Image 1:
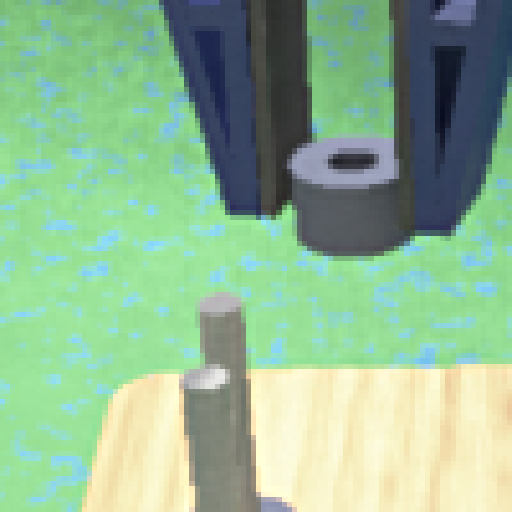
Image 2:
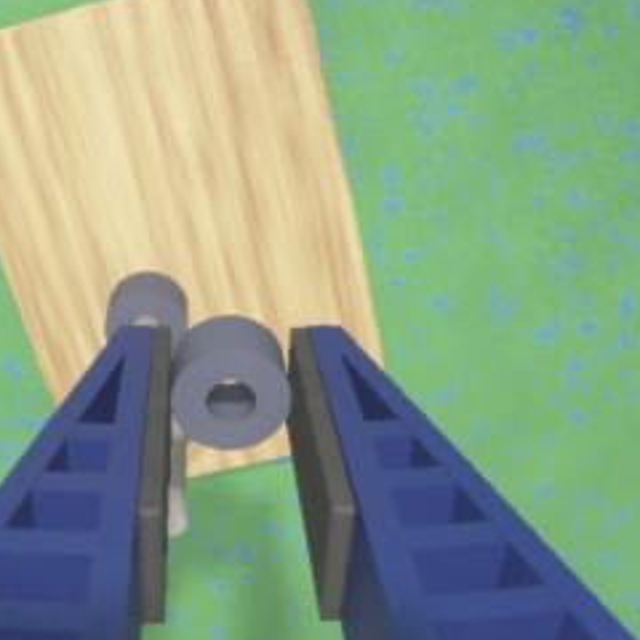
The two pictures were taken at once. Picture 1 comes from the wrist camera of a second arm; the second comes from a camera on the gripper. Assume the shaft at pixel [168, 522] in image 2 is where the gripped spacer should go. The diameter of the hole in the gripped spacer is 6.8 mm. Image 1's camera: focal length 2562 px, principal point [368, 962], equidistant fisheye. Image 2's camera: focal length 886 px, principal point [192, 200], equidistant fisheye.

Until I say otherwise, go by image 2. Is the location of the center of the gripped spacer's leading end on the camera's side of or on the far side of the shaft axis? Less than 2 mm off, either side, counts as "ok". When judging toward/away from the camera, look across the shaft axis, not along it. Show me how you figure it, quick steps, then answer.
Image 2: leading end at [228, 363], shaft at [168, 522]
Image 1: leading end at [356, 232], shaft at [203, 377]
Let g be the gap along the axis, d the offset away from image 2's camera, and s the offset to the right in image 2
s ≈ 9.4 mm
In image 2 it looks -23.1 mm out along the axis: 0.64 g + 0.76 d - 0.04 s = -23.1
In image 1 it looks 17.2 mm out along the axis: 0.87 g - 0.46 d - 0.19 s = 17.2
Solving: g = 4.2 mm, d = -33.4 mm
Answer: Camera's side

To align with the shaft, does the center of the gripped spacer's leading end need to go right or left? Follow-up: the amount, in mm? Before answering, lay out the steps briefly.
Leading end at [228, 363], shaft at [168, 522]
Gap along the axis ≈ 4.4 mm
Pushed straight on, it lands at [227, 349]
Its miss has a component of 60.1 px right
Scale that way ≈ 6.37 px/mm
Offset = 60.1 / 6.37 = 9.4 mm
Answer: Left, 9.4 mm

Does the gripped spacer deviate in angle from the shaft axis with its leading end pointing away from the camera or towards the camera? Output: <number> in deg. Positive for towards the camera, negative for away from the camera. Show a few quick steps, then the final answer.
Leading end at [228, 363]
10 mm back along its center line: [231, 400]
If it were straight, that would be at [231, 400]
The difference has a component of 0.1 px towards the camera
At about 6.27 px/mm, that's 0.1 / 6.27 = 0.0 mm
Its tail end leans asin(0.0 / 10) = 0° that way
Answer: 0
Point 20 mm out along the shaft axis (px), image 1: [189, 233]
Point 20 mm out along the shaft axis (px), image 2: [165, 606]
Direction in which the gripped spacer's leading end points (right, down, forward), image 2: [0.00, -0.33, 0.95]
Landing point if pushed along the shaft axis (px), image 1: [358, 261]

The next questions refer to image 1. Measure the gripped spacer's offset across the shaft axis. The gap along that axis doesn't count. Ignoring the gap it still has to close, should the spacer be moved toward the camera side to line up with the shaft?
Yes
